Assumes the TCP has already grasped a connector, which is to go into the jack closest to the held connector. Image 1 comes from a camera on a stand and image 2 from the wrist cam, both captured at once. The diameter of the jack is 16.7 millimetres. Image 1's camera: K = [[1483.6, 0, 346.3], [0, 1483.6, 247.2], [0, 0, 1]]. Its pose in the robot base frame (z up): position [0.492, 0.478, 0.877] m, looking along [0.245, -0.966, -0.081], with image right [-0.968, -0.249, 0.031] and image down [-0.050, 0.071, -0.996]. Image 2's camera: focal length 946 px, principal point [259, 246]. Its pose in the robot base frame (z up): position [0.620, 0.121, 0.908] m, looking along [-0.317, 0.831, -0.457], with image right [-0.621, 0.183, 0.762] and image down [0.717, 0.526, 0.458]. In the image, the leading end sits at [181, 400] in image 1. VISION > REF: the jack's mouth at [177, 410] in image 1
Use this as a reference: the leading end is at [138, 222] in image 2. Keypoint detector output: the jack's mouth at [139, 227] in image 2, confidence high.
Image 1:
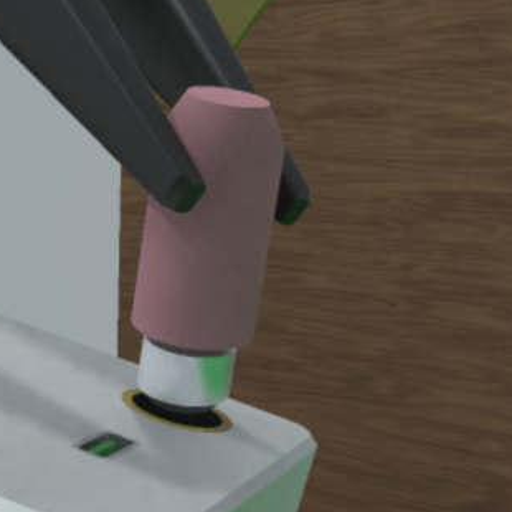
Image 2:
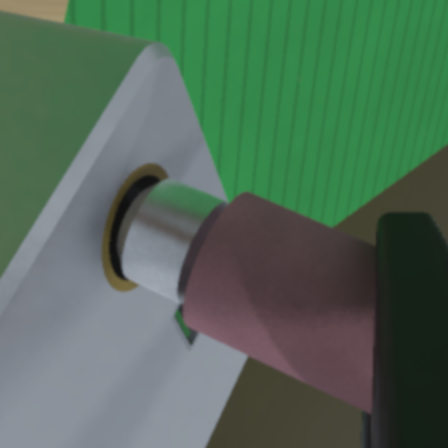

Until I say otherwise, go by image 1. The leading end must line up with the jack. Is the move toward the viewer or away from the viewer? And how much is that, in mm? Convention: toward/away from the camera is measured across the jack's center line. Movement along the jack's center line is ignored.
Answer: toward, 3.0 mm

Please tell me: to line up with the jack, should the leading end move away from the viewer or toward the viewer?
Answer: toward

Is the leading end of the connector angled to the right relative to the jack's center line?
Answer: yes

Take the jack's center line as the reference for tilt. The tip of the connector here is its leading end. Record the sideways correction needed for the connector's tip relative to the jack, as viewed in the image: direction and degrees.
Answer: Left, 7°

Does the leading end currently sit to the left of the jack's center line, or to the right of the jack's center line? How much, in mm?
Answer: right, 0.2 mm

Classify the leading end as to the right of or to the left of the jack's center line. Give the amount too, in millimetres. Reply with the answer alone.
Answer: right, 0.2 mm

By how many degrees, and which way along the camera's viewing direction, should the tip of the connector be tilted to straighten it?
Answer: 8° toward the camera
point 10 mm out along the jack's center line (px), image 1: [192, 356]
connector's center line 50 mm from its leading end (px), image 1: [223, 127]
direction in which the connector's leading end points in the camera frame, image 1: [-0.17, 0.94, 0.28]
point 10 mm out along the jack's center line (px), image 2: [196, 244]
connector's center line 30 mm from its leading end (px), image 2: [319, 304]
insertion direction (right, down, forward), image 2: [-0.90, -0.25, 0.36]
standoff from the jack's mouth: 1.2 mm
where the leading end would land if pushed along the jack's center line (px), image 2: [131, 220]
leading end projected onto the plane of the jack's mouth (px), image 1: [179, 406]

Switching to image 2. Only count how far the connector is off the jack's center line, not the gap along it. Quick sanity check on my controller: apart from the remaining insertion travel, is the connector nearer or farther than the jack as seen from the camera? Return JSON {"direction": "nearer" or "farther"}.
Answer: {"direction": "nearer"}

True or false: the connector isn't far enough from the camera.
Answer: True
